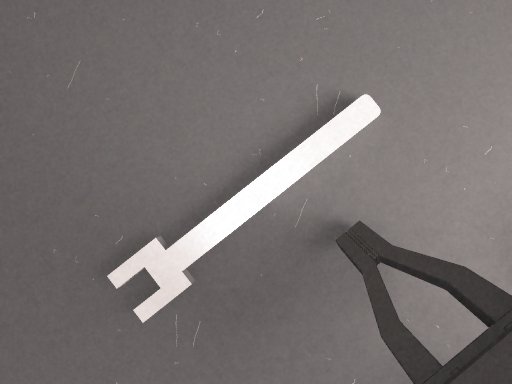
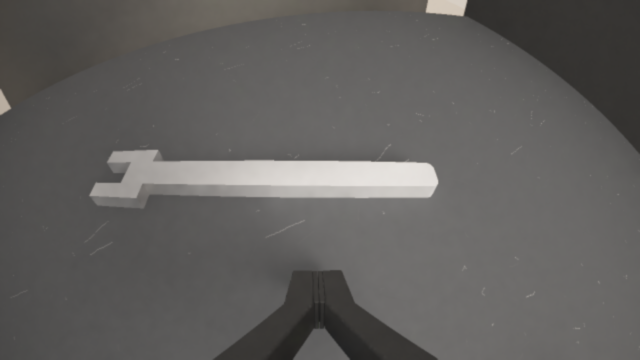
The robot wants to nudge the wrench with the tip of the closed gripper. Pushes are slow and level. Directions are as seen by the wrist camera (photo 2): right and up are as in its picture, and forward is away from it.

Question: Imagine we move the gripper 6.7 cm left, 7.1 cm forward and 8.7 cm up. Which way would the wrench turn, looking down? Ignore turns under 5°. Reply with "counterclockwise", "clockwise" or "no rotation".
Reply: counterclockwise

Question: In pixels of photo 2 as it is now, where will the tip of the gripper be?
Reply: (229, 131)

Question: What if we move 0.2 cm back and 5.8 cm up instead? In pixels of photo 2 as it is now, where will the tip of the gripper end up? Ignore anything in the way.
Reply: (317, 163)
